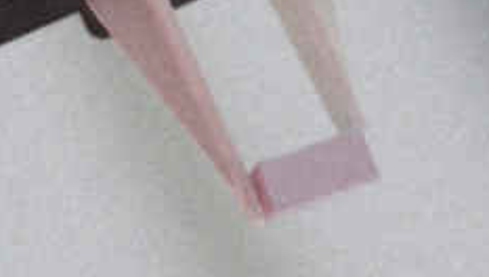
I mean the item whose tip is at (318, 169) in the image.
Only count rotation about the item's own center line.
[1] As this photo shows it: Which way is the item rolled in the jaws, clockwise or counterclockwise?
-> Clockwise
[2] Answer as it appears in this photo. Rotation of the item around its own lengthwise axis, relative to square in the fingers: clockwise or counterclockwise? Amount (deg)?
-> 6 deg clockwise
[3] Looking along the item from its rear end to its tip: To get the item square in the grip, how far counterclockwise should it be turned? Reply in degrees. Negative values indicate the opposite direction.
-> -6
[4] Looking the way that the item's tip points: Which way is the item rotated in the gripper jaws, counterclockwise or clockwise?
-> Counterclockwise
